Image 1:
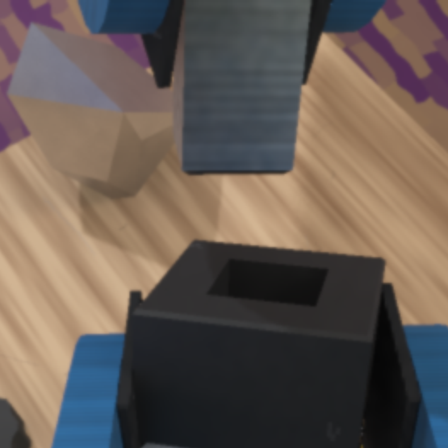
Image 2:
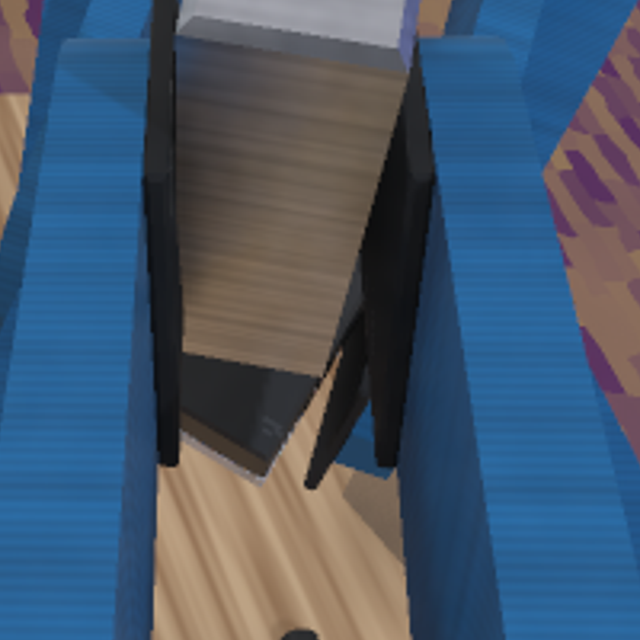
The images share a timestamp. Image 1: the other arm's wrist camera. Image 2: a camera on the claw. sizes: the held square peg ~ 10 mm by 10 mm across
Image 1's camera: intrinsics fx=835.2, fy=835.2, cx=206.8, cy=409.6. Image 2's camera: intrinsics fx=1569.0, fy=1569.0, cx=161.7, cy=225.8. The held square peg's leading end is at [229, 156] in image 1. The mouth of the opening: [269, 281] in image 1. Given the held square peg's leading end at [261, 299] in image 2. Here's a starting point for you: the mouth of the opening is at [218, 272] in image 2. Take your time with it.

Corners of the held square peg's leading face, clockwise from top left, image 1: [180, 140], [267, 140], [283, 174], [188, 175]
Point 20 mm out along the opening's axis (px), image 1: [283, 59]
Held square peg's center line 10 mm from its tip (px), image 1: [236, 43]
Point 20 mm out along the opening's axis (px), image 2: [217, 204]
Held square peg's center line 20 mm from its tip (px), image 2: [278, 181]
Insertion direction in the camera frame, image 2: [0.04, 0.25, 0.97]
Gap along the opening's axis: 11 mm
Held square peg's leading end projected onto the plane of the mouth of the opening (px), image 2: [258, 328]
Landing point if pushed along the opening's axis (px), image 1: [226, 268]
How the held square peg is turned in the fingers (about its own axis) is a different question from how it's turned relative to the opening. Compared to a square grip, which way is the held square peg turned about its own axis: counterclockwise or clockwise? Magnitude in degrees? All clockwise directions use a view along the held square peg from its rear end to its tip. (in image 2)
10.0 deg clockwise
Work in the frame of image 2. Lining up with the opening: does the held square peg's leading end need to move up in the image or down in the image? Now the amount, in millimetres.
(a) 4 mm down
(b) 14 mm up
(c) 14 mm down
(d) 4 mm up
d
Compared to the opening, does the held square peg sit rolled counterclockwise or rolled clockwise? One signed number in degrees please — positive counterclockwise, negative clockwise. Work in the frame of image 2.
+20.4
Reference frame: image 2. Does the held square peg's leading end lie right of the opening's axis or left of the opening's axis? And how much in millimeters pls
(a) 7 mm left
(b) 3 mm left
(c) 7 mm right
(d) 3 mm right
d
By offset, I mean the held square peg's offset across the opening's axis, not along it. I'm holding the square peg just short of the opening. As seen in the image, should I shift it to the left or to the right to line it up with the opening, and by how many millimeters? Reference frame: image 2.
To the left, 3 mm
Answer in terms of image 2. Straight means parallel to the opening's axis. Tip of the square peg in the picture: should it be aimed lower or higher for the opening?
higher
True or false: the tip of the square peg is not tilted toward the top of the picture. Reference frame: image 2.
True
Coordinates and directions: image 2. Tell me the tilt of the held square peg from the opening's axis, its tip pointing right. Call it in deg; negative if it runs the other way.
-1.4
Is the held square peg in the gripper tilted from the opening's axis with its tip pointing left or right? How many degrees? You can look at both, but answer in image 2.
1.4 deg left
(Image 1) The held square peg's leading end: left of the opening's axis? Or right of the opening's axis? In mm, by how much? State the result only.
4 mm left
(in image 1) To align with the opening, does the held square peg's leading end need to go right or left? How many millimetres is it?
4 mm right
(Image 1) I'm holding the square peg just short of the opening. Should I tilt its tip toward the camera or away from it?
Toward the camera.
